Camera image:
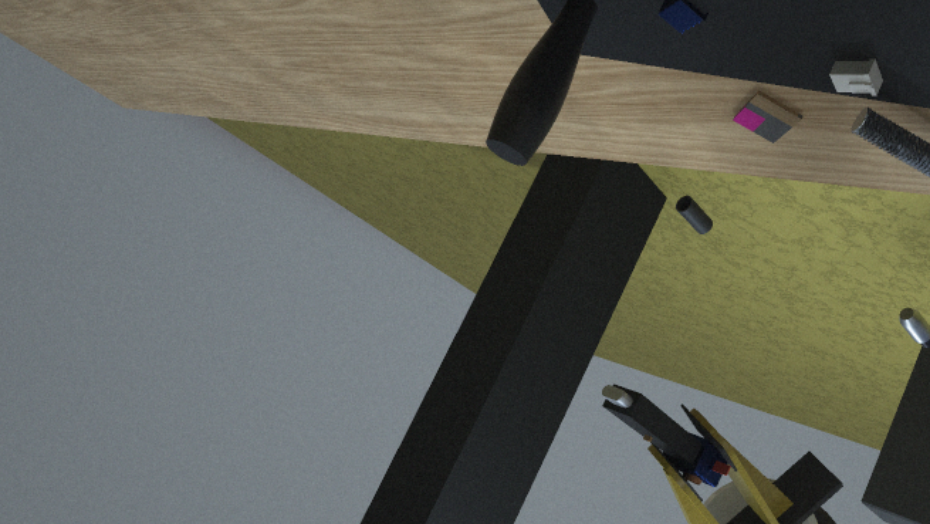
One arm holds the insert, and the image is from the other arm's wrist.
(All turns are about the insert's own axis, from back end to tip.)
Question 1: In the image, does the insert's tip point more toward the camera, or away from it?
toward

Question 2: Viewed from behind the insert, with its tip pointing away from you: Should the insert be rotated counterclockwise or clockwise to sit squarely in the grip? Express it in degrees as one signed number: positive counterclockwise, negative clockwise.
22
